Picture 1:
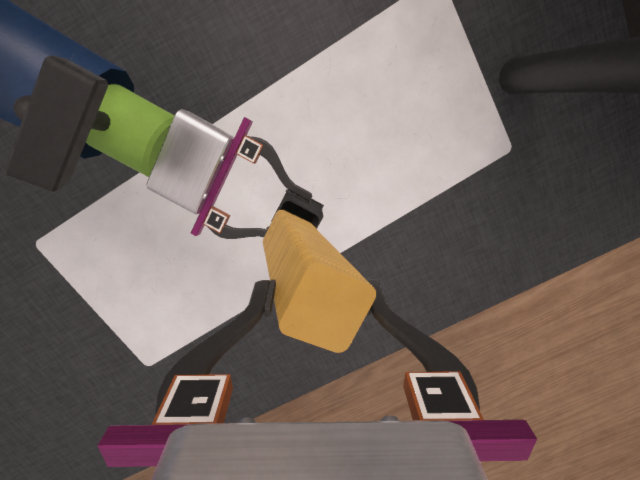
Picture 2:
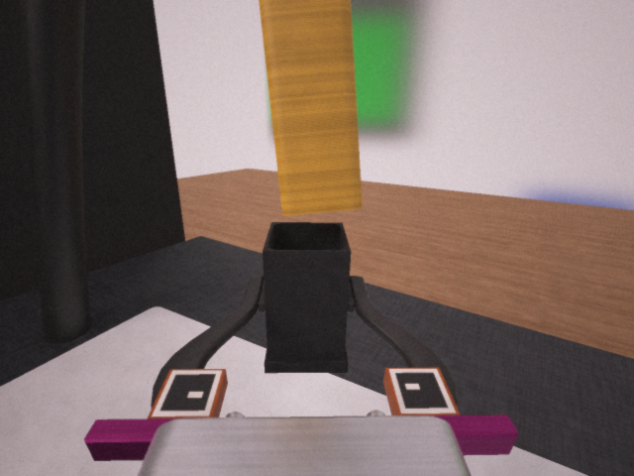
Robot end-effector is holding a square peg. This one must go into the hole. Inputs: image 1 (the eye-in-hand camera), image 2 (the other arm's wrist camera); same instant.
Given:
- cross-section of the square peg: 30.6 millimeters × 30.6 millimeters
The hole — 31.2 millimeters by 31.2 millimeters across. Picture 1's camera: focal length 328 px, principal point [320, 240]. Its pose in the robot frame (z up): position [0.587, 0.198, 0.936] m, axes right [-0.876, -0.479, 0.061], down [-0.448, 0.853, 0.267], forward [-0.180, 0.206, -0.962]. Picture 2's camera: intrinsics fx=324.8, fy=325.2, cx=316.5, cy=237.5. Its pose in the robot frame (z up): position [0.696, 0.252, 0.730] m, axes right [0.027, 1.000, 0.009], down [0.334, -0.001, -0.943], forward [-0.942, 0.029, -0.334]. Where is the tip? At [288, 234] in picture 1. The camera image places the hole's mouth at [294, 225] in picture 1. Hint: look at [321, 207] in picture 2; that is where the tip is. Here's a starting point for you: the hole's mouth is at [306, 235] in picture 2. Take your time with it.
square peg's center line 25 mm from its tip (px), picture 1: [292, 243]
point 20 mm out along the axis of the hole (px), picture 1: [292, 231]
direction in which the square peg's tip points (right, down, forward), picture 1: [-0.21, -0.24, 0.95]
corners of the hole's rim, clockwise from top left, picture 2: [274, 223], [339, 223], [347, 250], [266, 249]
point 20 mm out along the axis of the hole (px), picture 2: [307, 189]
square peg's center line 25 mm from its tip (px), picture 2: [315, 145]
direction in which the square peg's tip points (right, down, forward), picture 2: [0.09, 0.97, 0.21]
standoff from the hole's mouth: 12.9 mm
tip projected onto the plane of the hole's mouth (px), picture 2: [320, 236]
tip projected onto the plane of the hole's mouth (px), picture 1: [289, 230]
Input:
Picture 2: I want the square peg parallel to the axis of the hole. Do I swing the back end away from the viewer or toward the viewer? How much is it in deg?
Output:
9° toward
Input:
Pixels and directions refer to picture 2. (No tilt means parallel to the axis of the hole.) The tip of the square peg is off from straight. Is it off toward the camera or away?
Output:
toward
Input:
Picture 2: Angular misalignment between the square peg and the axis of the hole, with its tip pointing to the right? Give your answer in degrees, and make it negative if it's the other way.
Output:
6
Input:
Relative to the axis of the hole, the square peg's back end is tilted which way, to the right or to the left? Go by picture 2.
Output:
left
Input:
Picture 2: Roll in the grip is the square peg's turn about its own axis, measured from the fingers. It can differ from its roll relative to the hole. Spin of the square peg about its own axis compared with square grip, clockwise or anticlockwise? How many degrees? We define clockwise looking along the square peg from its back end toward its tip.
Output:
28° clockwise
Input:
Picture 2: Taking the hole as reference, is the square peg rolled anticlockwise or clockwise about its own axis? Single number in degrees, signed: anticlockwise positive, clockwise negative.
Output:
1
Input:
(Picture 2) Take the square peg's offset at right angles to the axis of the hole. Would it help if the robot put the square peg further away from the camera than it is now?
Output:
Yes
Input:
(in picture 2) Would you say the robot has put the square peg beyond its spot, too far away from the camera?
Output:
No
